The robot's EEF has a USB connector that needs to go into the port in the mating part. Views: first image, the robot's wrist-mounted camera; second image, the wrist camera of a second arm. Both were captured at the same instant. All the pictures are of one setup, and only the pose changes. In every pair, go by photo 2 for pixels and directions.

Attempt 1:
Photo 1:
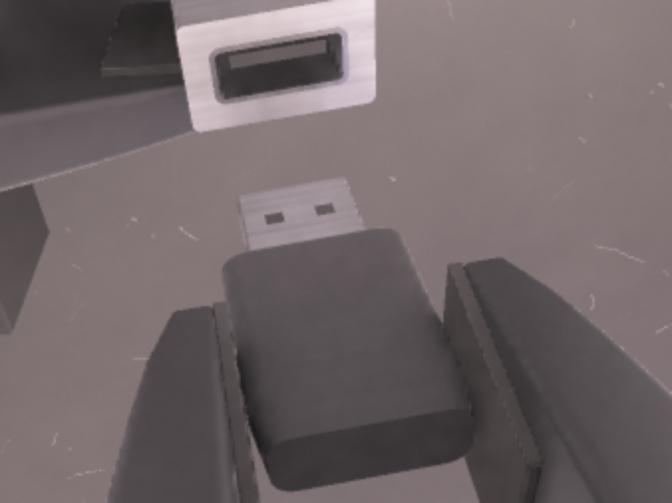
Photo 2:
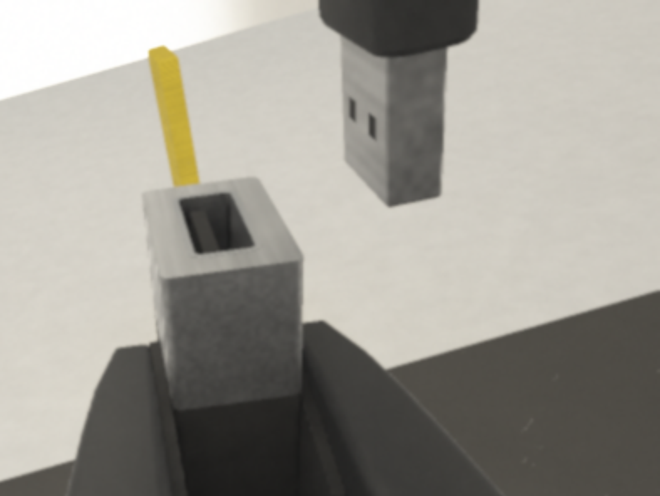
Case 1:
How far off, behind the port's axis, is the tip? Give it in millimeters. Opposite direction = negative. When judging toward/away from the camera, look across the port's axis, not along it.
3.5
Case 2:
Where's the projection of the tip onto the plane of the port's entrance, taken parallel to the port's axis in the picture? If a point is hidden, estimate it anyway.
[387, 199]

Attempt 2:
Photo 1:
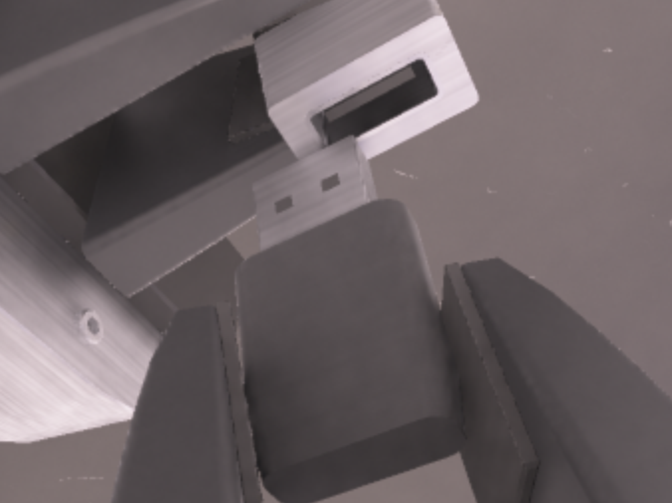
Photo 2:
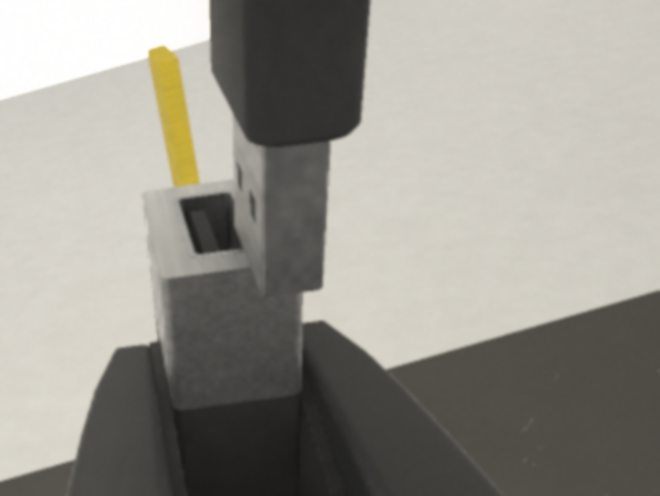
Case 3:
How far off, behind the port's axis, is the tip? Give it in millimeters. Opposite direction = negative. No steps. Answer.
-8.4
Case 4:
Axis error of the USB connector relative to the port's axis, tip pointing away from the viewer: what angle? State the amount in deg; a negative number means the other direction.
2
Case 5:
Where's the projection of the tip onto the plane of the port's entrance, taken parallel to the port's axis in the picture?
[275, 261]

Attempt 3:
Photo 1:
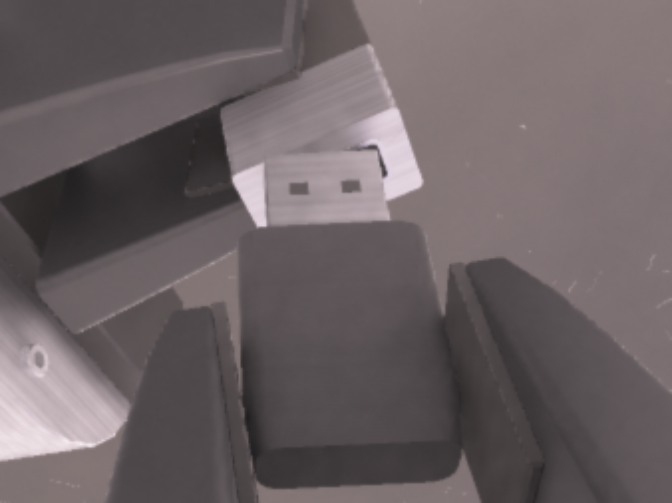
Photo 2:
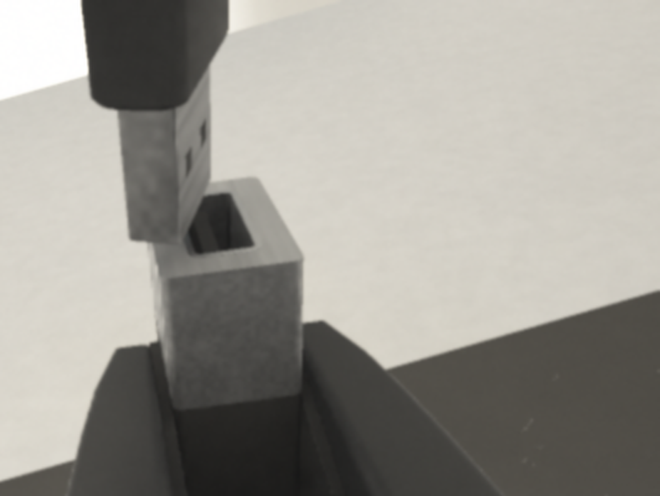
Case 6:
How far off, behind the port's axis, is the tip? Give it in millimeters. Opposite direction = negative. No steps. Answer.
-0.6
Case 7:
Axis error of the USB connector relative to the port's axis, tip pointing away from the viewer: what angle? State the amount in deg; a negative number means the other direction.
6
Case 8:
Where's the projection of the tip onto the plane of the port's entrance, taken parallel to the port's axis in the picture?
[173, 228]

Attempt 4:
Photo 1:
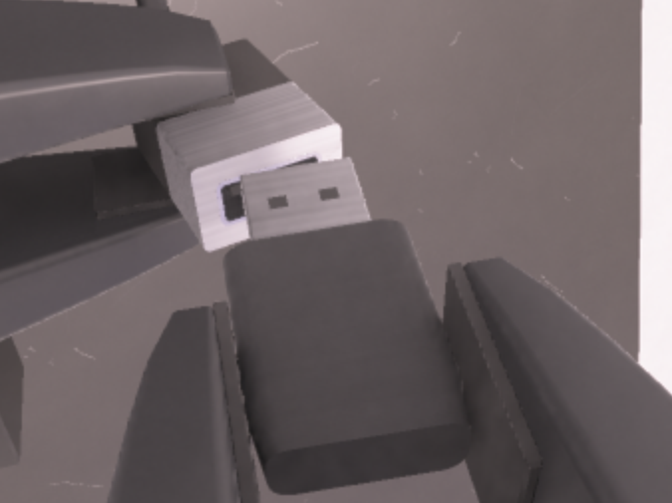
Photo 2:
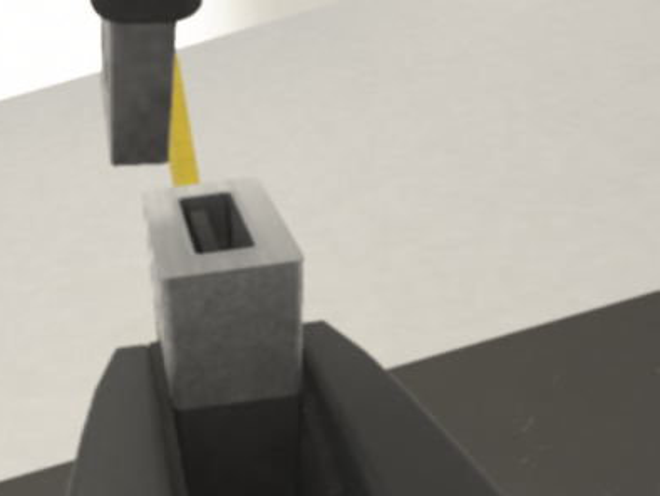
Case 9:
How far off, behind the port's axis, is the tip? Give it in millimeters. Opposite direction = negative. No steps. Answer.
-0.9
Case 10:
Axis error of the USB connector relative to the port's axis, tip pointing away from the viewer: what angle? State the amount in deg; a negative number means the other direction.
15
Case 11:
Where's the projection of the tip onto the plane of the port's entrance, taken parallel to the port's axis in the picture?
[144, 233]

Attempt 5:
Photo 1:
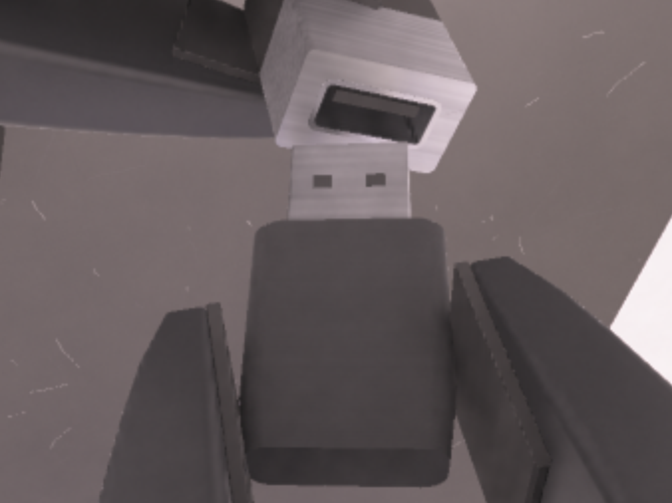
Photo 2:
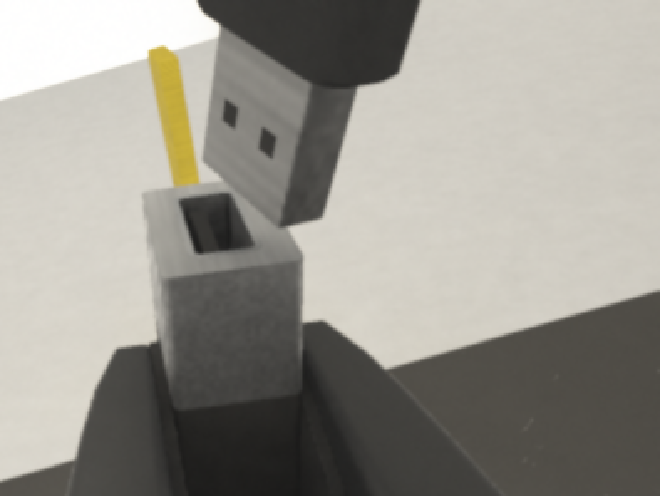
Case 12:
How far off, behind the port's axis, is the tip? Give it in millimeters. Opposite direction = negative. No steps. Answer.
-1.5
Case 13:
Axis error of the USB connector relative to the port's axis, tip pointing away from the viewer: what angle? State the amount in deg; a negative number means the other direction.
7
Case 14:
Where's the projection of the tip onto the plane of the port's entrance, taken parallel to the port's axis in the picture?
[260, 225]
